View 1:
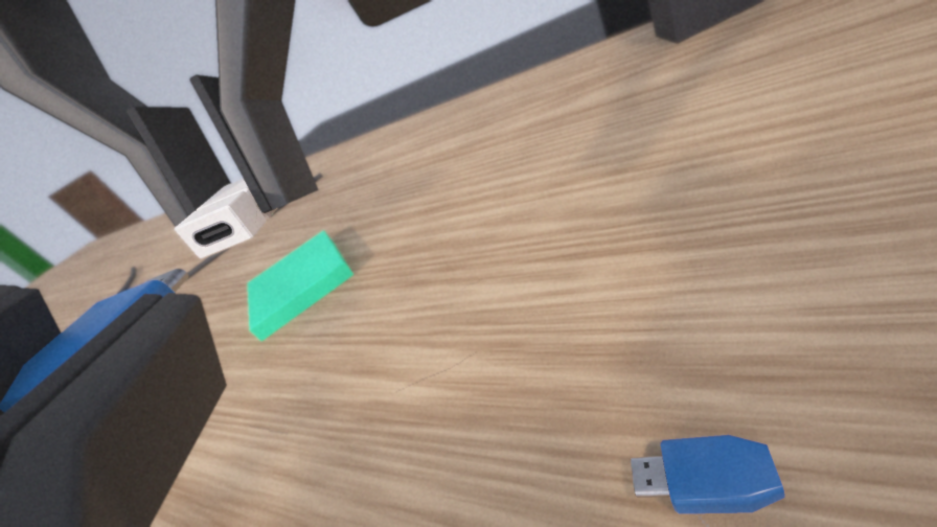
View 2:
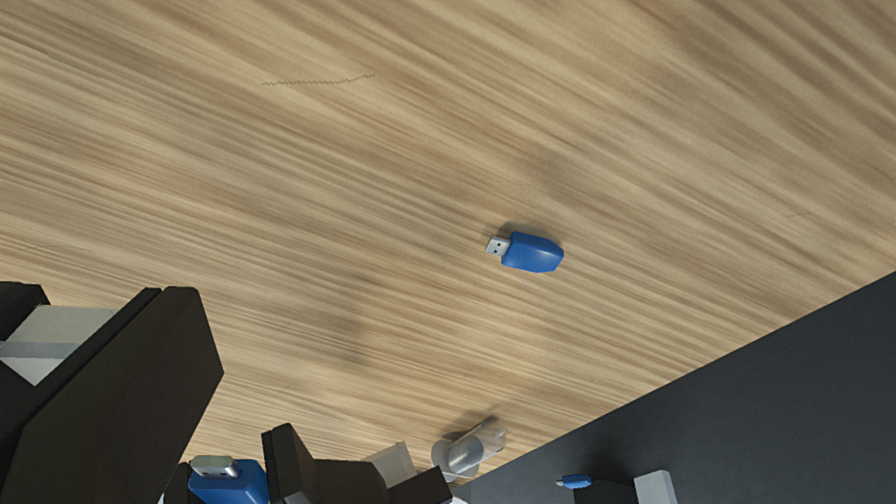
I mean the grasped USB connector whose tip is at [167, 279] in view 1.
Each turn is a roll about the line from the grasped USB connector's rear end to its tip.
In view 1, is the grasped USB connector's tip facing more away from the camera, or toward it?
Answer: Away
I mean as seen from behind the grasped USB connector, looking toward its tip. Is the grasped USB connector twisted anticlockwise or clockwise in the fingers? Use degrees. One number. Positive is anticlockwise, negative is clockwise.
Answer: 25
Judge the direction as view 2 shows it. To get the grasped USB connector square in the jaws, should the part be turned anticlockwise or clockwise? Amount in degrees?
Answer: Anticlockwise, 25 degrees
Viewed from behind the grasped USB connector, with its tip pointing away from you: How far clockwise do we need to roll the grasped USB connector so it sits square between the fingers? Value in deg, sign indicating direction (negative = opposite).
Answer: 25
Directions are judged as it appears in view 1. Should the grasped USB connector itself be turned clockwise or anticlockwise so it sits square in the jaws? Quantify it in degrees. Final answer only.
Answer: Clockwise, 25 degrees
